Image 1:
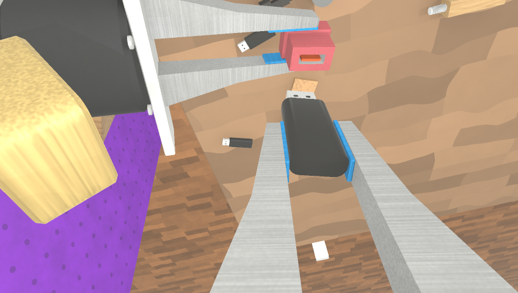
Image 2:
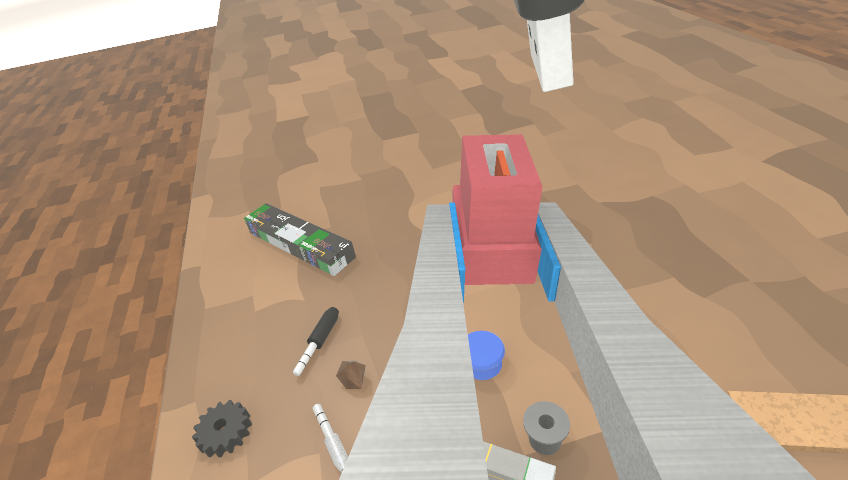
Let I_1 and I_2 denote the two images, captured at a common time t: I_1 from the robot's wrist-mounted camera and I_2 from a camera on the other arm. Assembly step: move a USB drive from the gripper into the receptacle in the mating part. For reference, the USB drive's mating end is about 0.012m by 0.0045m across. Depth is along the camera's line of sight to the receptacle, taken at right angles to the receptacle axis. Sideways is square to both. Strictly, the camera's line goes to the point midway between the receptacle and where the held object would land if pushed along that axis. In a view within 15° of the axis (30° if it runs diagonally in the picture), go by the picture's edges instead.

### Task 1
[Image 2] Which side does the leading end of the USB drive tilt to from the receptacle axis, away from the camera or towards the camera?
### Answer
Away
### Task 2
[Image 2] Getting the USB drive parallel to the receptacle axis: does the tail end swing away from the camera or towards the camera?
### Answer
Away
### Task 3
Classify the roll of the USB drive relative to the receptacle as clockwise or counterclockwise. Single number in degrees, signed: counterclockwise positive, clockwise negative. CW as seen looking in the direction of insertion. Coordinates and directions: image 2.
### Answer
-2
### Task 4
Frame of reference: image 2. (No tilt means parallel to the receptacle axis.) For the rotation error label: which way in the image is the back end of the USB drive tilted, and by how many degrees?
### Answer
Left, 13°
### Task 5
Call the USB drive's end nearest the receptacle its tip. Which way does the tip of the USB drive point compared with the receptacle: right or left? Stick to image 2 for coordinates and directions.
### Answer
Right
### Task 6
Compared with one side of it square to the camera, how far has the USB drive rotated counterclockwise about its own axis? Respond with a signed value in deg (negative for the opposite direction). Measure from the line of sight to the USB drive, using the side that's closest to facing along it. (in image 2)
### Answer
+8
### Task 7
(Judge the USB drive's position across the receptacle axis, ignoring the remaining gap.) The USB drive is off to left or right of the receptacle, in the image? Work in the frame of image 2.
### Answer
Right
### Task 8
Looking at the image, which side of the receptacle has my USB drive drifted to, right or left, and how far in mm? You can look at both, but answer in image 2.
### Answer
Right, 6.9 mm
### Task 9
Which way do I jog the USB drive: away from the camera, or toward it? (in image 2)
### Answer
away
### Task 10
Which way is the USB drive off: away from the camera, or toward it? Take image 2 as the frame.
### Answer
toward
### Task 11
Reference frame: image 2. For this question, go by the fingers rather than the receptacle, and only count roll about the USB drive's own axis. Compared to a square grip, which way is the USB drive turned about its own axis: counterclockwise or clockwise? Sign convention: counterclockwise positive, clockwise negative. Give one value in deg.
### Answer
-6
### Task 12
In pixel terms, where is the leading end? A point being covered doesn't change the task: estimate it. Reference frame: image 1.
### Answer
(299, 95)
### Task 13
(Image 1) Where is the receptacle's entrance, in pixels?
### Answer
(311, 59)
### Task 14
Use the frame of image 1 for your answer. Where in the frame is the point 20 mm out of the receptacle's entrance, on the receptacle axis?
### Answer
(322, 84)
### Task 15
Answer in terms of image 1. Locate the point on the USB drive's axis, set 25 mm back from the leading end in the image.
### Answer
(307, 122)
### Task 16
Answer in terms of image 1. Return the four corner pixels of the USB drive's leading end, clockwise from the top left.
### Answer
(286, 90), (313, 91), (312, 101), (285, 99)
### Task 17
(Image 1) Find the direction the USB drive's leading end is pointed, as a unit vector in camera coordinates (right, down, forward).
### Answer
[0.00, -0.55, 0.84]
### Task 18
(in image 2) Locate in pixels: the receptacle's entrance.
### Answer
(499, 158)
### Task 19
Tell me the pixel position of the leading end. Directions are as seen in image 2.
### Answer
(551, 69)
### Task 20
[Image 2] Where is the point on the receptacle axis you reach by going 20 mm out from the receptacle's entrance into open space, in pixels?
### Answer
(509, 57)
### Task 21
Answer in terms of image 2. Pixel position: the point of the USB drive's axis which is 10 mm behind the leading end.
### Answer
(545, 6)
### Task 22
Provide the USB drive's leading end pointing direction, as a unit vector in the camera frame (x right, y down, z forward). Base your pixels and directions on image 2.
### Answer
[0.26, 0.66, 0.70]
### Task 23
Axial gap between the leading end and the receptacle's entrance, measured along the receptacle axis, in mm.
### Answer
21.3 mm
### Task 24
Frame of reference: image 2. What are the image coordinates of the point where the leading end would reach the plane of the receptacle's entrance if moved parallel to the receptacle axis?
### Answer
(532, 185)
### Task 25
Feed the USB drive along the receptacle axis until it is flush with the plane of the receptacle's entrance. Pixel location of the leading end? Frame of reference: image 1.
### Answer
(290, 68)
